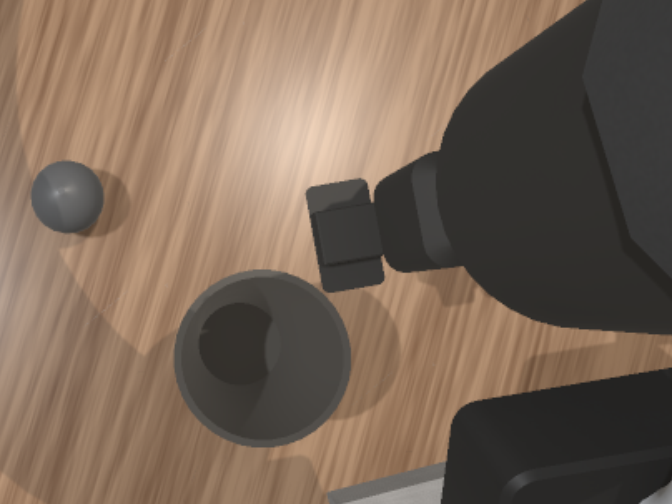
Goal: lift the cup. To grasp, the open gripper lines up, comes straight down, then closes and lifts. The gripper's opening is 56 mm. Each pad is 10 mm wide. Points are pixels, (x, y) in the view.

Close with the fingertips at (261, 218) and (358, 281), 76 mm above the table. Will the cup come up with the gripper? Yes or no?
No
